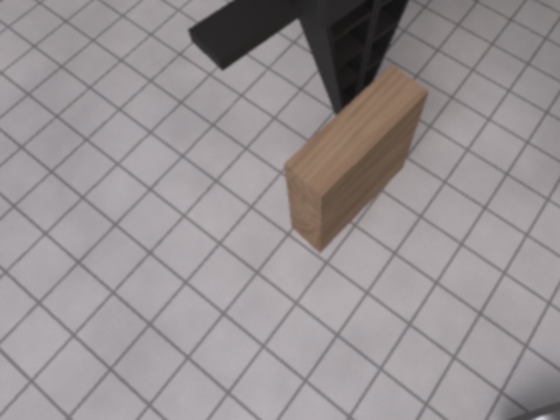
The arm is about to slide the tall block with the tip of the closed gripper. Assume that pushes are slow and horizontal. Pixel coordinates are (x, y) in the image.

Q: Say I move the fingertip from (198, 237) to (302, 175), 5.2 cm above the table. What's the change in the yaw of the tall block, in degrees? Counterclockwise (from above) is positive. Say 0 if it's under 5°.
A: 0
